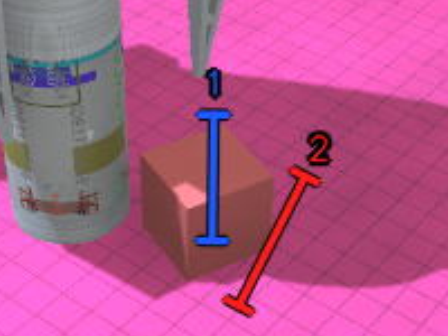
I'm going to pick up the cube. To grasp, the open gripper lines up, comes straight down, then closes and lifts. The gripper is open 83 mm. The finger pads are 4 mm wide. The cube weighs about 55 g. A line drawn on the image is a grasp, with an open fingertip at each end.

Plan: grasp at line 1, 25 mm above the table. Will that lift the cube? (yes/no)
yes
